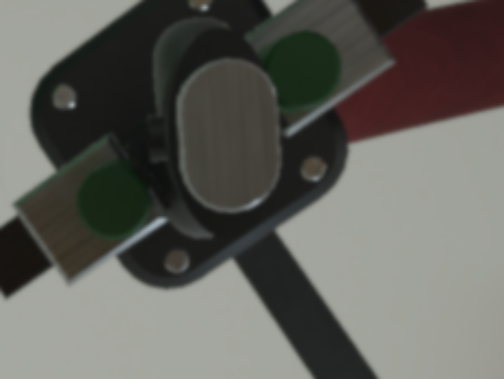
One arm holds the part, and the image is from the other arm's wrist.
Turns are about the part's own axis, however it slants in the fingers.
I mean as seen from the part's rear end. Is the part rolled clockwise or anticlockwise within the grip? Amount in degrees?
29.5° anticlockwise

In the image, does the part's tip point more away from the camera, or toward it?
Toward

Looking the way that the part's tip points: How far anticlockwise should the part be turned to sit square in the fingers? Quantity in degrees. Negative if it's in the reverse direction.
-29.5
